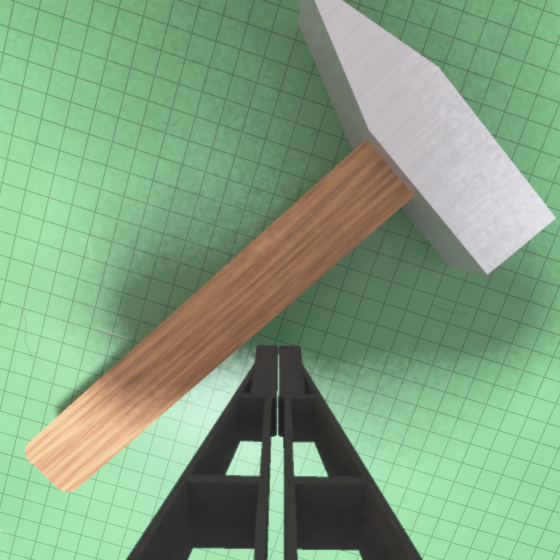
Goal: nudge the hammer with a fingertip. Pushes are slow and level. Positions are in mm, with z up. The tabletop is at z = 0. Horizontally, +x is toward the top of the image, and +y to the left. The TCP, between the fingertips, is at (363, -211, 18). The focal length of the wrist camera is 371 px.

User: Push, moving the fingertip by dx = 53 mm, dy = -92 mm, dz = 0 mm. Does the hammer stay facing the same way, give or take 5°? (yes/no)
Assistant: no
